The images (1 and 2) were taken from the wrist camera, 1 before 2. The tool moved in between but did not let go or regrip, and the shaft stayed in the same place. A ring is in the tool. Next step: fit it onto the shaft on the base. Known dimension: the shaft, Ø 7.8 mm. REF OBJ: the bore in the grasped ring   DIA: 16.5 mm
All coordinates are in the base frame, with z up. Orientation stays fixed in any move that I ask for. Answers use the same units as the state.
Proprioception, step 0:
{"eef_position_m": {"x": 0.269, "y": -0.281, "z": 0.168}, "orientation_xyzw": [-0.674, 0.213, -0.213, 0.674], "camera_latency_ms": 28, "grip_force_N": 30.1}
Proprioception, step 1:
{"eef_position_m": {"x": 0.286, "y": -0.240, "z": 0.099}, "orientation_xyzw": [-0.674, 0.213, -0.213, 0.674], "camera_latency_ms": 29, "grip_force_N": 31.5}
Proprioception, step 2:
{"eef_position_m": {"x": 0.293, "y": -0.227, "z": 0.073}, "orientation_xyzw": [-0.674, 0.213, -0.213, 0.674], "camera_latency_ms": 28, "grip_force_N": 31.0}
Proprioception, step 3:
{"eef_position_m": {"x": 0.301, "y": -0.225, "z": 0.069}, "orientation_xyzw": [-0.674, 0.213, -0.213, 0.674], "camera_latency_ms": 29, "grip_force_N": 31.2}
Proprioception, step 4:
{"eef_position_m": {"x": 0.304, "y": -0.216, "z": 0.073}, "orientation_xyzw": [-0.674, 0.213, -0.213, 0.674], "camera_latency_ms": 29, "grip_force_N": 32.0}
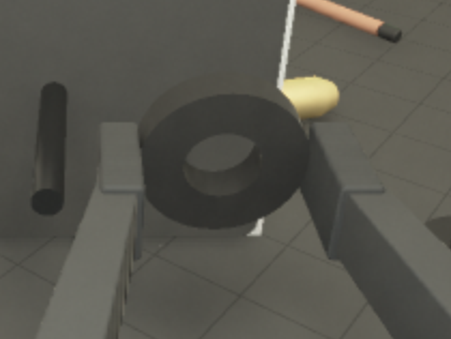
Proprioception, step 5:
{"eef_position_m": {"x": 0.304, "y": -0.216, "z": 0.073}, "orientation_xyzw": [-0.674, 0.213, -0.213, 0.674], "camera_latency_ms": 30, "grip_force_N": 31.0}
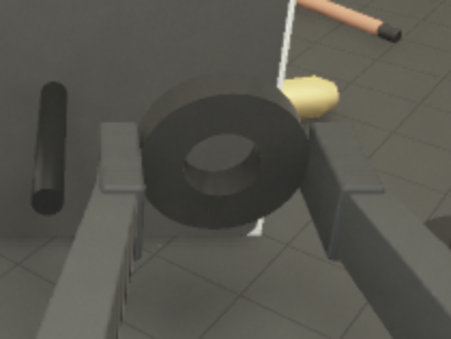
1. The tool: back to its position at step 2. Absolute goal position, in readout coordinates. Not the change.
{"x": 0.293, "y": -0.227, "z": 0.073}

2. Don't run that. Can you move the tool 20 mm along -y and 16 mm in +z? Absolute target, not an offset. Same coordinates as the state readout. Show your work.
Now at {"x": 0.304, "y": -0.216, "z": 0.073}
Move by {"x": 0.000, "y": -0.020, "z": 0.016}
x: 0.304 + 0.000 = 0.304
y: -0.216 - 0.020 = -0.236
z: 0.073 + 0.016 = 0.089
So: {"x": 0.304, "y": -0.236, "z": 0.089}

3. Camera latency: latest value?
30 ms
